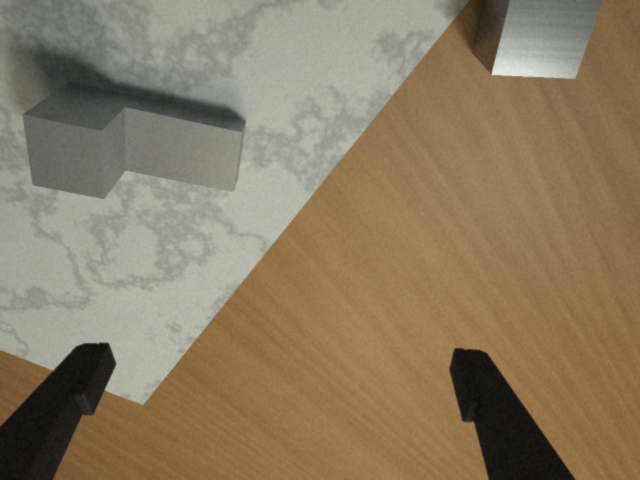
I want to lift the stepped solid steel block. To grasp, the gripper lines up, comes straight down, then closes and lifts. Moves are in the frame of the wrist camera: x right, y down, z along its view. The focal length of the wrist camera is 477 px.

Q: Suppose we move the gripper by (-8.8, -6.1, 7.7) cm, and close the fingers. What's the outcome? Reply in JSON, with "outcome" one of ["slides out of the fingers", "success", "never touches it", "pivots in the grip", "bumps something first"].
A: {"outcome": "success"}
